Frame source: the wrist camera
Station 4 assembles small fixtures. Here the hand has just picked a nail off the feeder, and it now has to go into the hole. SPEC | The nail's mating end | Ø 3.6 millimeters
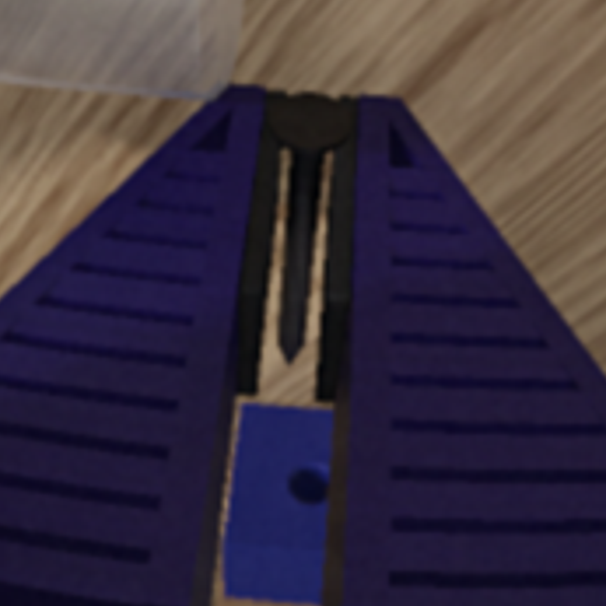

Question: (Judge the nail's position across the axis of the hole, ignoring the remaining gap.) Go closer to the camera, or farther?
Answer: Closer.
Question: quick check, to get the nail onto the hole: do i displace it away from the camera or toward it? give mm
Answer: toward the camera, 1.1 mm
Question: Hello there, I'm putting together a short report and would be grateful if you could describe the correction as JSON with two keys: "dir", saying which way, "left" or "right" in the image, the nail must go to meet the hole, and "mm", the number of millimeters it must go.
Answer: {"dir": "right", "mm": 4.7}
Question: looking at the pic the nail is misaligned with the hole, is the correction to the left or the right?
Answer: to the right
